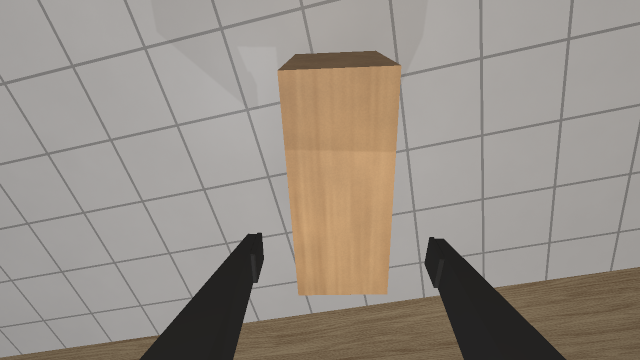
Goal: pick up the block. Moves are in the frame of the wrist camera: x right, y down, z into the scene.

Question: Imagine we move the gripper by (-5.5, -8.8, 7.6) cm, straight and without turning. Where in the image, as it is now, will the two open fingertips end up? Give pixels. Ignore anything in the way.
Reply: (204, 102) and (314, 104)

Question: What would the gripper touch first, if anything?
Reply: The block
